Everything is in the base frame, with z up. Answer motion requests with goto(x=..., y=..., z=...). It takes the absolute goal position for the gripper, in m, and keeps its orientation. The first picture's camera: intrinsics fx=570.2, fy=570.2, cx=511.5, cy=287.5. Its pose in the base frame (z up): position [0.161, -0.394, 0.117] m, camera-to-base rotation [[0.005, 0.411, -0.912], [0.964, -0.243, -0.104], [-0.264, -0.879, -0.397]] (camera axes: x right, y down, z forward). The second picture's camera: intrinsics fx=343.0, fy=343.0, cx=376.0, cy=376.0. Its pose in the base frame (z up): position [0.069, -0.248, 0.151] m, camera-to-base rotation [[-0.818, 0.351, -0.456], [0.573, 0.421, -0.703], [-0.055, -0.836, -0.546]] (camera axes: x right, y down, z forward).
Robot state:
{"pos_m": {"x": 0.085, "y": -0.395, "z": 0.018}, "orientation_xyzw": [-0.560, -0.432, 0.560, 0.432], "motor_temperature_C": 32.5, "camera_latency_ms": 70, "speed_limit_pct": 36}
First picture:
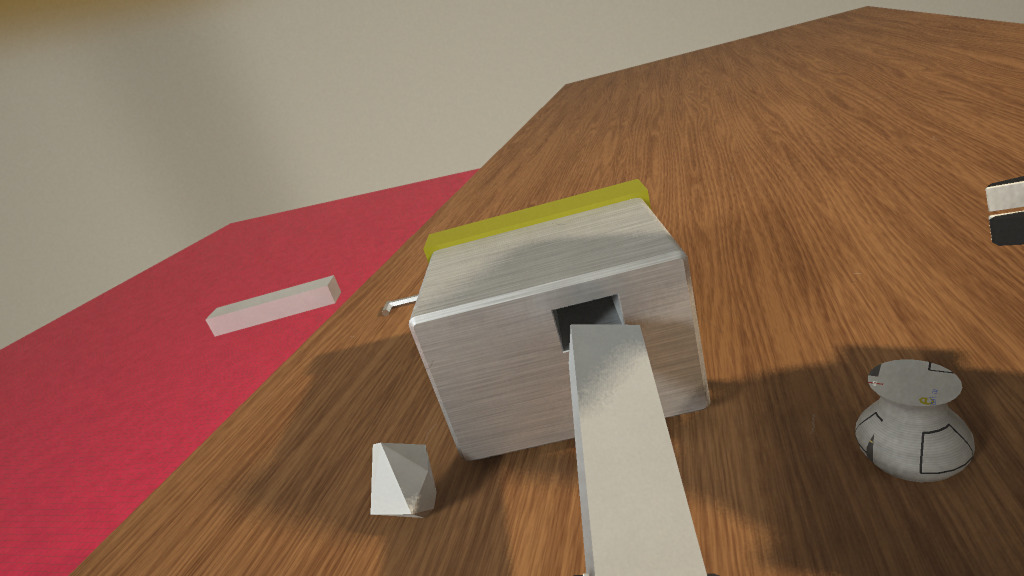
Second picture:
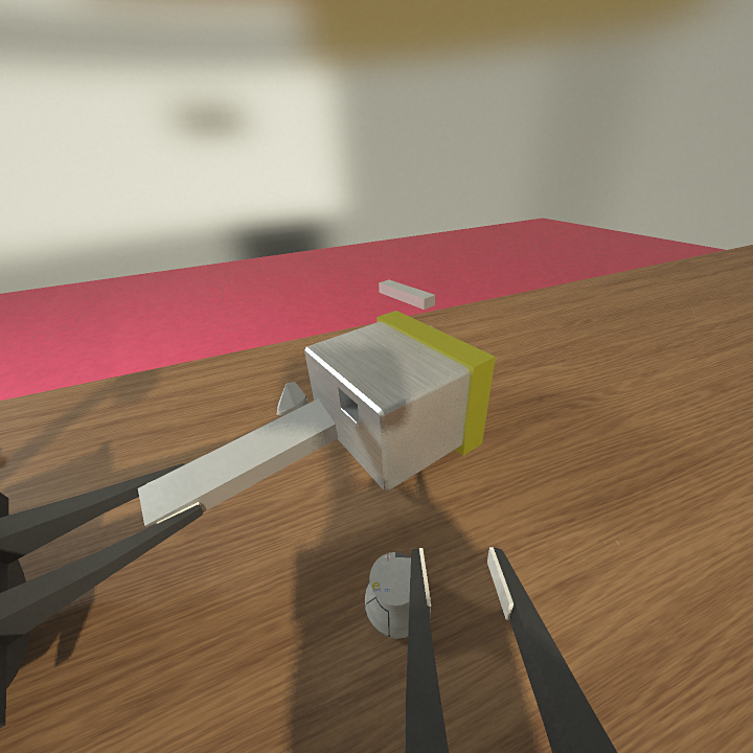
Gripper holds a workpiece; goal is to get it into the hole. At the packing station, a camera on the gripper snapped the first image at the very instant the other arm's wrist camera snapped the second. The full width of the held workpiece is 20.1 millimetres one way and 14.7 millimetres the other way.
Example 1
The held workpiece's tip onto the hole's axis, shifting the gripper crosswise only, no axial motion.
goto(x=0.085, y=-0.397, z=0.018)
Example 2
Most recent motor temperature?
32.5 C
